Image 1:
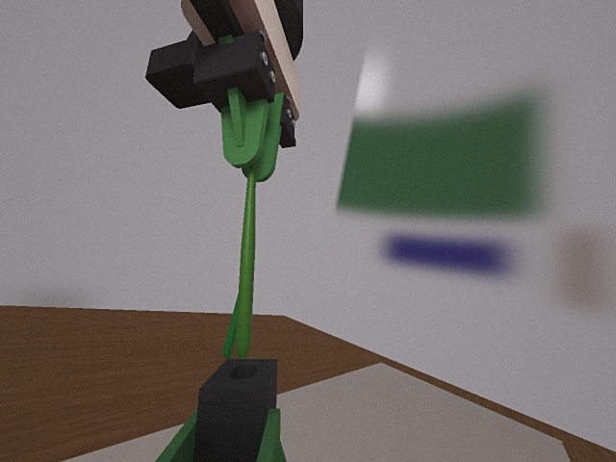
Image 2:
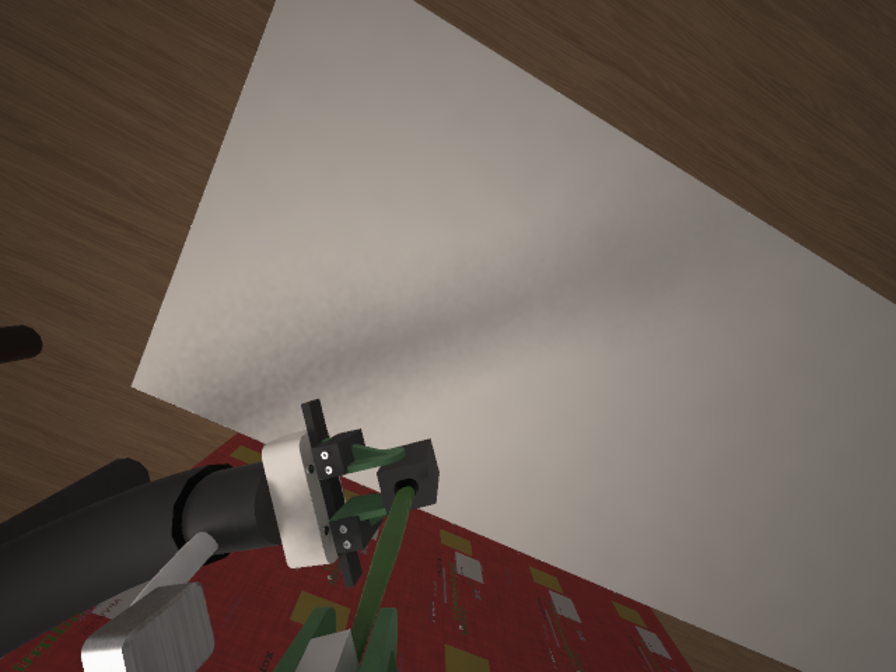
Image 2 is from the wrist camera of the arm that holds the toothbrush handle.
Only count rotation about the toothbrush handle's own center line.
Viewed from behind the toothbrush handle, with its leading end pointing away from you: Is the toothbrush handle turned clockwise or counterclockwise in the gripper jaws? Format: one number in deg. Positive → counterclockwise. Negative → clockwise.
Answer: 14
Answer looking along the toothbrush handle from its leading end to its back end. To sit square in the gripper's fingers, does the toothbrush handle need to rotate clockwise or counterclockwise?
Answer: Counterclockwise
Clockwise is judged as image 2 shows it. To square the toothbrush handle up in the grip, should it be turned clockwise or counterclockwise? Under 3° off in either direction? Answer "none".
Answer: Clockwise
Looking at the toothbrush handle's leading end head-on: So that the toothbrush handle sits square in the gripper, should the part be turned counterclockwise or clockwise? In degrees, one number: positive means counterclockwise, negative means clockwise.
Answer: 14
